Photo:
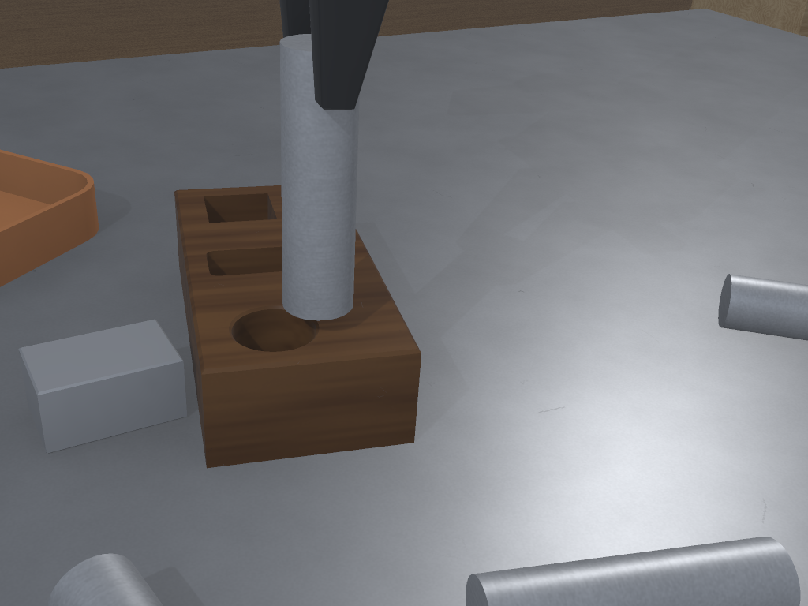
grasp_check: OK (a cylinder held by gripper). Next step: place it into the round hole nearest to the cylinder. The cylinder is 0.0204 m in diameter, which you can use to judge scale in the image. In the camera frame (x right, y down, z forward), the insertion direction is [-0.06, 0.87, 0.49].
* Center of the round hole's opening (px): (274, 327)
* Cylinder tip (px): (318, 303)
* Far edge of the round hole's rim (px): (275, 306)
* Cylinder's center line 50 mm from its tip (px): (319, 136)
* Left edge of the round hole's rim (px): (231, 327)
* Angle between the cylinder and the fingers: 5°
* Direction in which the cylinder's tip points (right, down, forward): [-0.05, 0.88, 0.47]
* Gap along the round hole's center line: 6.9 mm
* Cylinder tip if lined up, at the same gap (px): (274, 307)
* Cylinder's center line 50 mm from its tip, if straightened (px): (320, 137)
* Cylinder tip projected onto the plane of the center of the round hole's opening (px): (317, 323)
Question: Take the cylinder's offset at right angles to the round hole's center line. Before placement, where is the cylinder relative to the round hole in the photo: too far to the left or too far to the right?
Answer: It's too far to the right.
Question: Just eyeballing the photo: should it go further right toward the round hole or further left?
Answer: It should go further left.
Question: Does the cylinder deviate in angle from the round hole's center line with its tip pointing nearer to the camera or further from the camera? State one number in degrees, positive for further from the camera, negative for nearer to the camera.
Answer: -1
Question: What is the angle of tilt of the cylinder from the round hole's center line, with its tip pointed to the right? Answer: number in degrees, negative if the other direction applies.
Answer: 0
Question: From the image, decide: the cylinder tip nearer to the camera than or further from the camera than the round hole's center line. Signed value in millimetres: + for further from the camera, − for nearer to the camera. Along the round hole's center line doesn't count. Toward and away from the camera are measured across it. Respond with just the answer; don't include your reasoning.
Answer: 2.3
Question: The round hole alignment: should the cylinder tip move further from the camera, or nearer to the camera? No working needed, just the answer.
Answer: Nearer
